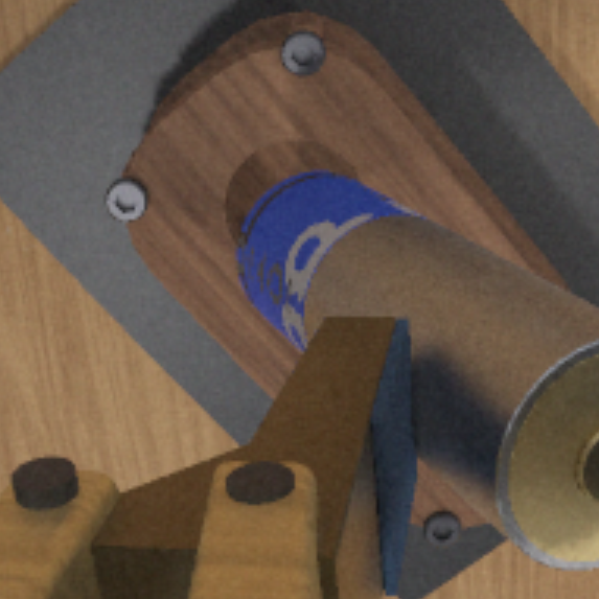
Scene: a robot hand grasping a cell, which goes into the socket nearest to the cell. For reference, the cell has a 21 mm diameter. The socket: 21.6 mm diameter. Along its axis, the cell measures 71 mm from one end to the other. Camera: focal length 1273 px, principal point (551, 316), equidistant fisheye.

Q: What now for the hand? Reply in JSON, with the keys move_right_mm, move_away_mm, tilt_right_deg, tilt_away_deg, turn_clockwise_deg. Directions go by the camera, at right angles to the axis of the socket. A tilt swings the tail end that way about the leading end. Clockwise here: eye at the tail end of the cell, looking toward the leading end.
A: {"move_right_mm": -2.8, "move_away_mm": 4.6, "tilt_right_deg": -20, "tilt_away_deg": 7, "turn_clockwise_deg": 0}
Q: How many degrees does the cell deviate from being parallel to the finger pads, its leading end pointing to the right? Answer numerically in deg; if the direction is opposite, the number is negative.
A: -30
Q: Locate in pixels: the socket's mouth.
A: (295, 208)
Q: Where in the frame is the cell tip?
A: (313, 251)
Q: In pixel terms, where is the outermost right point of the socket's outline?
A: (366, 211)
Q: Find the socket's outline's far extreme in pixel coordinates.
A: (292, 274)
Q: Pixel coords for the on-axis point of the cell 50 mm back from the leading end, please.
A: (495, 379)
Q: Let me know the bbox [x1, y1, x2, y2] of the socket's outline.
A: [224, 139, 366, 274]
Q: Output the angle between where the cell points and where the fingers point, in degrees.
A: 31 deg
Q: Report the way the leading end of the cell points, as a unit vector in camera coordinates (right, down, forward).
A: [-0.50, -0.29, 0.81]
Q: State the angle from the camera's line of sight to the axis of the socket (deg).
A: 19 deg
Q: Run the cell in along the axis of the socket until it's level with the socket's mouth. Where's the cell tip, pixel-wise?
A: (315, 180)
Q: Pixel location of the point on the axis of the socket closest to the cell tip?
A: (290, 282)
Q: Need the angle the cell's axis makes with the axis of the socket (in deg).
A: 21 deg
